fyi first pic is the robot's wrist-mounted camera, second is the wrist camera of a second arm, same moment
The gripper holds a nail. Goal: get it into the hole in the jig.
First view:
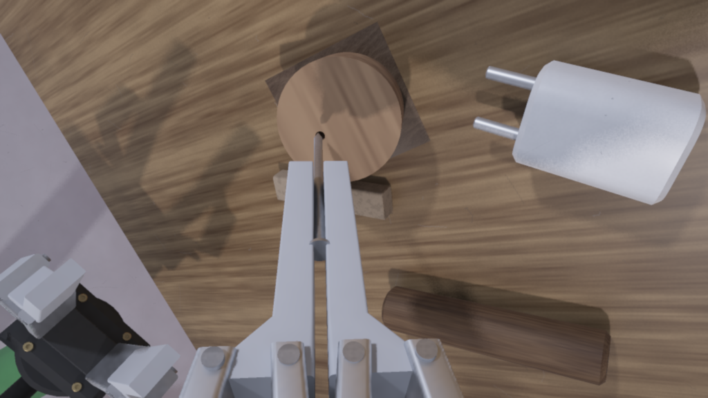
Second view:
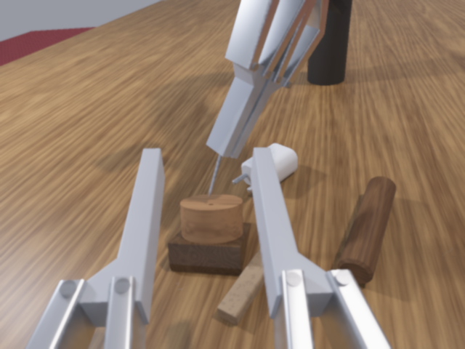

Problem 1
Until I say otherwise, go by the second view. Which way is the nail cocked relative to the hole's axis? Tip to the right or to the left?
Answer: Left
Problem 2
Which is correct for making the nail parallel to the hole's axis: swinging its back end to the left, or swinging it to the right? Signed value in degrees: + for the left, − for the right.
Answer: 17.0
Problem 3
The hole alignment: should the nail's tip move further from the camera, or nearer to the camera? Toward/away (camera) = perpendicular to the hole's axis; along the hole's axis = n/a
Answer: Nearer
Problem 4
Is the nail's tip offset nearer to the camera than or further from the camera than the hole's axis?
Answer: Further
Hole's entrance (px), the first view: [320, 136]
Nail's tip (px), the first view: [318, 133]
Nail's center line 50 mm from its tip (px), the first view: [319, 208]
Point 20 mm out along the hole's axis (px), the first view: [308, 149]
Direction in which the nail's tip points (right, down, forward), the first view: [-0.07, -0.54, 0.84]
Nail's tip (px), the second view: [208, 198]
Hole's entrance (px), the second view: [210, 204]
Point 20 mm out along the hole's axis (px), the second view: [210, 178]
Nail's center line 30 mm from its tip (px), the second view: [219, 159]
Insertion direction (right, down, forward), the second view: [0.02, 0.98, 0.18]
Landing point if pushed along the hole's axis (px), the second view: [209, 204]
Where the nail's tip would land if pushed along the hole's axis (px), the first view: [320, 130]
